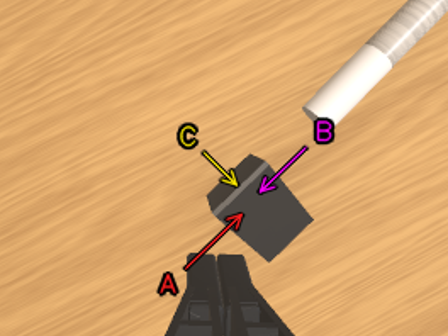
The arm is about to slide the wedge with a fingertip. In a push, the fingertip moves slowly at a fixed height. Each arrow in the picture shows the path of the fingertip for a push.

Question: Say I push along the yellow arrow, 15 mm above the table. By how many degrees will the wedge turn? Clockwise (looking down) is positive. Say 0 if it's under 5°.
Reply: 0
